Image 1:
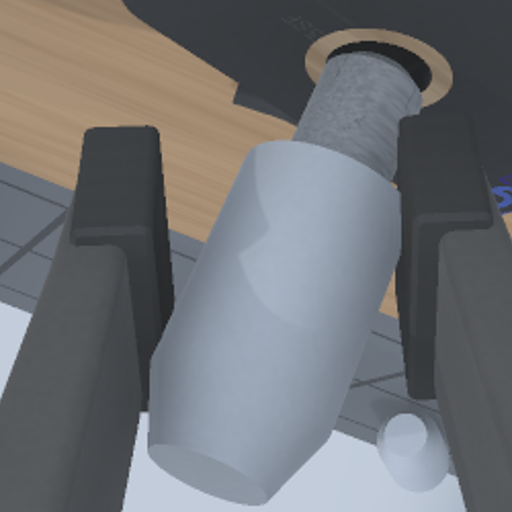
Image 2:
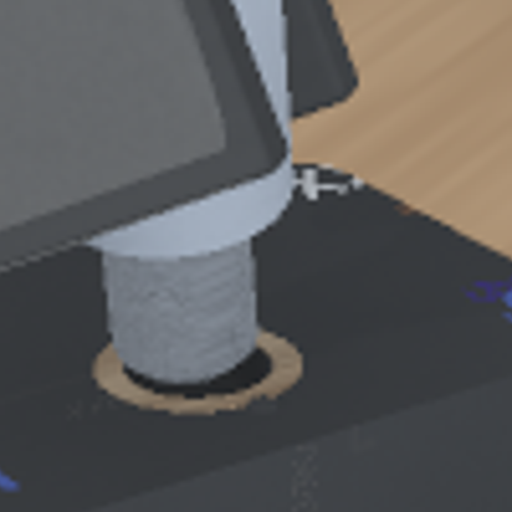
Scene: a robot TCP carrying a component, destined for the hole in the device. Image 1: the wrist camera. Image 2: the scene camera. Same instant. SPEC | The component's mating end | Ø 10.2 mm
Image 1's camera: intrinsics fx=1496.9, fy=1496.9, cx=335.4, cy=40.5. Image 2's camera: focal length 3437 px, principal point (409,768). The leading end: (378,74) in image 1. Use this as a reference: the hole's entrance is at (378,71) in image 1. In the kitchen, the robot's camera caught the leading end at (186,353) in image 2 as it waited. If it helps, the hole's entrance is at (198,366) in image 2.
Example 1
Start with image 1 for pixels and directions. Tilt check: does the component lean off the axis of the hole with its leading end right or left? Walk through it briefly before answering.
Leading end at (378,74)
30 mm back along its center line: (262,345)
If it were straight, that would be at (332,363)
The difference has a component of 72.2 px left
At about 11.5 px/mm, that's 72.2 / 11.5 = 6.3 mm
Its rear end leans asin(6.3 / 30) = 12° that way, so its leading end points right
Answer: Right
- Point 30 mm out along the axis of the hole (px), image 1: (333,357)
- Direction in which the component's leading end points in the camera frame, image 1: [0.35, -0.78, 0.52]
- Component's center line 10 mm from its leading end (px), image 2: (175,235)
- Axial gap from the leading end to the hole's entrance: 0.9 mm
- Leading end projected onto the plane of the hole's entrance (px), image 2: (187,365)
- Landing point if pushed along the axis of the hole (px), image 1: (379,66)
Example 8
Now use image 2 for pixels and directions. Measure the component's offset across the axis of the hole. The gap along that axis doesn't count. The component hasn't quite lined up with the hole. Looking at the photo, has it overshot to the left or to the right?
It has overshot to the left.
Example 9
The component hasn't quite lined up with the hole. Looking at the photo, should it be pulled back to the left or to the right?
It should be pulled back to the right.
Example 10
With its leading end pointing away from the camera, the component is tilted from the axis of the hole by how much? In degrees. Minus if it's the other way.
+12
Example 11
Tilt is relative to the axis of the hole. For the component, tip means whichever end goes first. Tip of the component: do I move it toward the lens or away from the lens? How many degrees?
Toward the lens, 12°
